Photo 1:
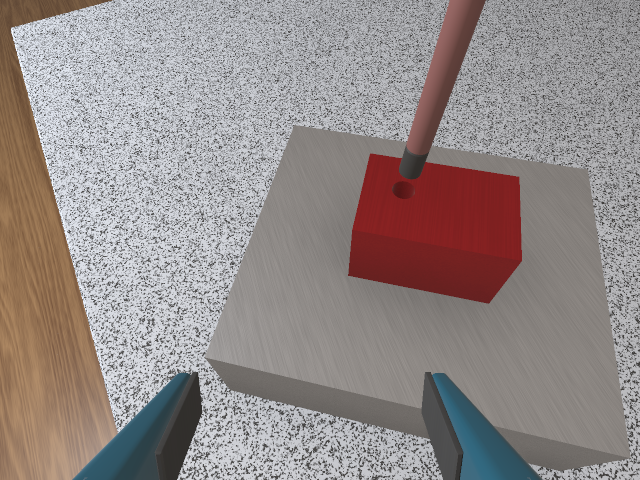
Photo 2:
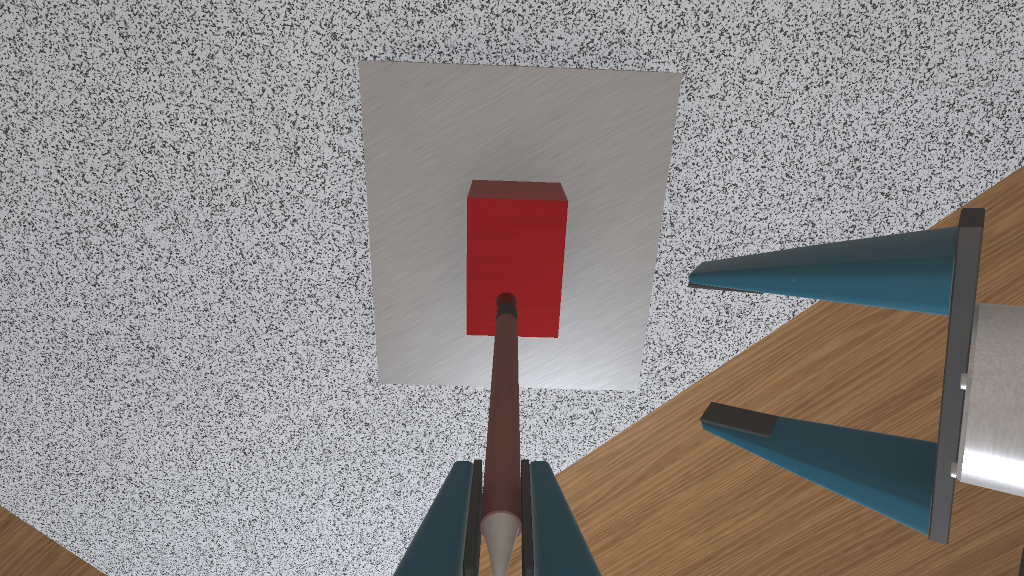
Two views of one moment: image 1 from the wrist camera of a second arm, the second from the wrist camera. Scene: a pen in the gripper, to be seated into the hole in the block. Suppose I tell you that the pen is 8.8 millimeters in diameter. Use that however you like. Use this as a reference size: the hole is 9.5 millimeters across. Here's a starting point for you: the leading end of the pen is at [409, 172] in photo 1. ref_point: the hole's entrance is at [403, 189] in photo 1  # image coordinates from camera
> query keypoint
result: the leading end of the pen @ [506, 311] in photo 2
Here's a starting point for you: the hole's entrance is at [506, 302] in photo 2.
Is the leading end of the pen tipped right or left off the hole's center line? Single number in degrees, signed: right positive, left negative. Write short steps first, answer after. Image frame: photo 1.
Leading end at [409, 172]
50 mm back along its center line: [448, 56]
If it were straight, that would be at [437, 55]
The difference has a component of 10.8 px right
At about 3.51 px/mm, that's 10.8 / 3.51 = 3.1 mm
Its rear end leans asin(3.1 / 50) = 4° that way, so its leading end points left
Answer: -4
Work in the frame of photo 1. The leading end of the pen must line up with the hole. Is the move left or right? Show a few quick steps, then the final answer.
Leading end at [409, 172], hole at [403, 189]
Gap along the axis ≈ 11.1 mm
Pushed straight in, it lands at [405, 190]
Its miss has a component of 1.6 px right
Scale that way ≈ 2.46 px/mm
Offset = 1.6 / 2.46 = 0.7 mm
Answer: Left
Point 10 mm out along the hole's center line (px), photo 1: [407, 173]
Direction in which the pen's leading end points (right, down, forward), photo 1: [-0.05, 0.54, 0.84]
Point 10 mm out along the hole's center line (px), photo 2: [506, 311]
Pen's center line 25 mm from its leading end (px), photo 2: [506, 334]
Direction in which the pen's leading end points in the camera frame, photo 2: [0.00, -0.31, 0.95]
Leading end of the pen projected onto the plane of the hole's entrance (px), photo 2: [507, 300]
